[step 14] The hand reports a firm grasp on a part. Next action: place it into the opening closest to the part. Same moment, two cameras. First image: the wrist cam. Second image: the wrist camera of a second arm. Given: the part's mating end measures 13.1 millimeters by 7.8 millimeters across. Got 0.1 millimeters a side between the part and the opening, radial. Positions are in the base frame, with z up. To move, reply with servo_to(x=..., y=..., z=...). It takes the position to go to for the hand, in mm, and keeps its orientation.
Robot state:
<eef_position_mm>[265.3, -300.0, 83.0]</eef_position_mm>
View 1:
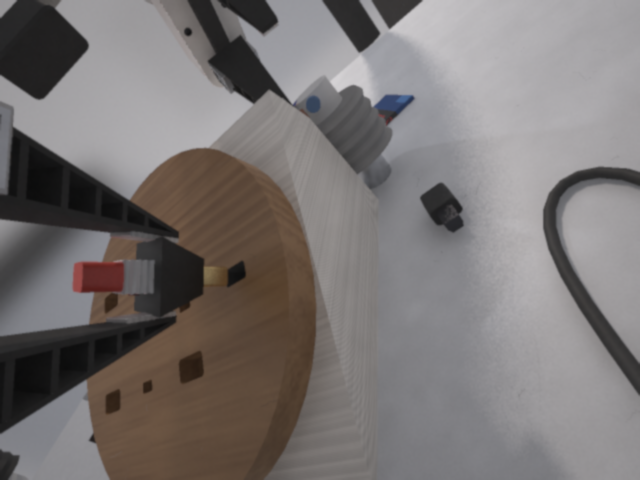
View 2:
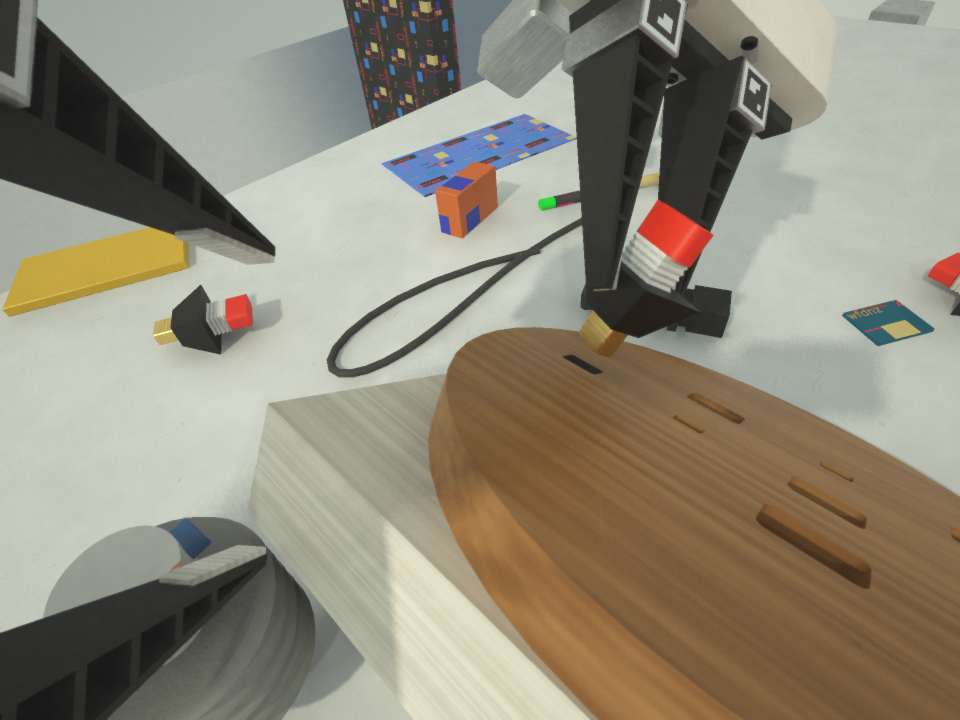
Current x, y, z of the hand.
[265.3, -300.0, 83.0]
